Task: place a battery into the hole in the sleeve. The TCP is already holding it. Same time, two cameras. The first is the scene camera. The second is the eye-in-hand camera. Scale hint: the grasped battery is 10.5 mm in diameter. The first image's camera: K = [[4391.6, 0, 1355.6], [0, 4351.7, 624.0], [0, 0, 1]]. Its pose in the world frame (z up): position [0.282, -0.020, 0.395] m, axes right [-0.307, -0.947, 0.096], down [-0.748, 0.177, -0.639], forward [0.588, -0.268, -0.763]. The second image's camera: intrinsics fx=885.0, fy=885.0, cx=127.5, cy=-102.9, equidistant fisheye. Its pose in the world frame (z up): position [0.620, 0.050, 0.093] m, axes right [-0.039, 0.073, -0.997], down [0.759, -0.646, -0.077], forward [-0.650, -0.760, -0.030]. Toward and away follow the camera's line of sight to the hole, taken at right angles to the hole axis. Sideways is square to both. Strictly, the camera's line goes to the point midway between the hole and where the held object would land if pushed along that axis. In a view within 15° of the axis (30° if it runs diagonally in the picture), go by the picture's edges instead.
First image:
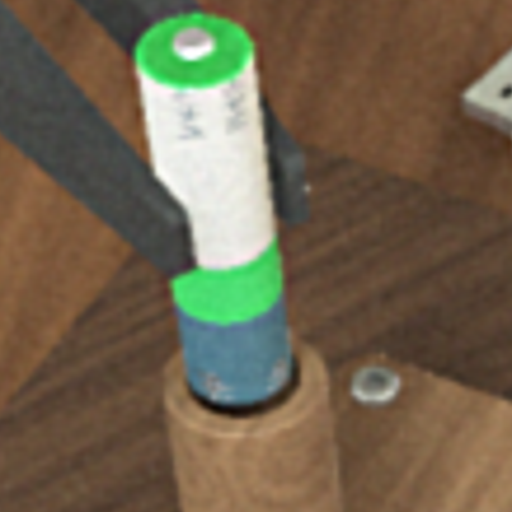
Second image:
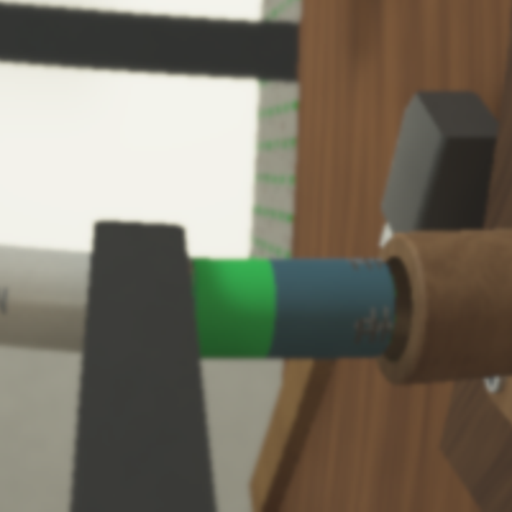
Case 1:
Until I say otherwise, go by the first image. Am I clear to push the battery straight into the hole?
Yes. It's lined up and straight, so push it straight in.
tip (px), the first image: [239, 368]
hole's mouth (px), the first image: [243, 377]
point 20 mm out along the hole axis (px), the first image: [224, 239]
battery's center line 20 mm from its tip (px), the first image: [219, 229]
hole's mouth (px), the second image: [393, 309]
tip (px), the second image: [380, 307]
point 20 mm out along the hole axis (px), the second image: [201, 309]
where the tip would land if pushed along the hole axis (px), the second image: [393, 307]
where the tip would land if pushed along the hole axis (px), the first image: [241, 378]
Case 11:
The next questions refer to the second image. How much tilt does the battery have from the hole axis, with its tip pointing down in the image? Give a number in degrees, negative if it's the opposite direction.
0
